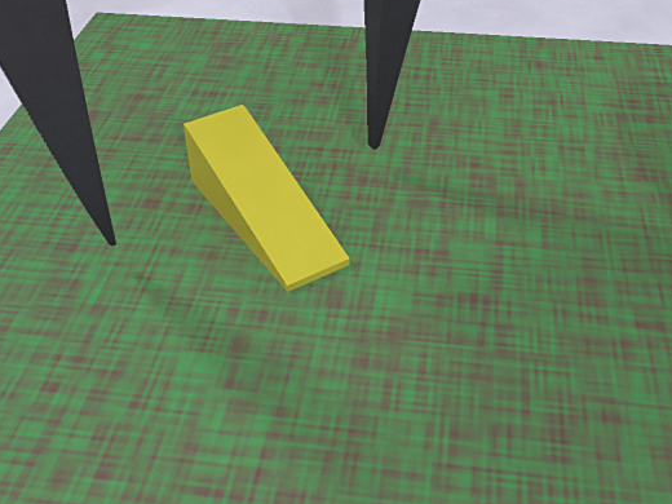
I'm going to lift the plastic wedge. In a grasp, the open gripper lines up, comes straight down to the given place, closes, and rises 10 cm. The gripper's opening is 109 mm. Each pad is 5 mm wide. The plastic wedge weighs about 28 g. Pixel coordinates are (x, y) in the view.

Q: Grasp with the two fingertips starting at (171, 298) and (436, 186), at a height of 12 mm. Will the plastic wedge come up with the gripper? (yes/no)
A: no
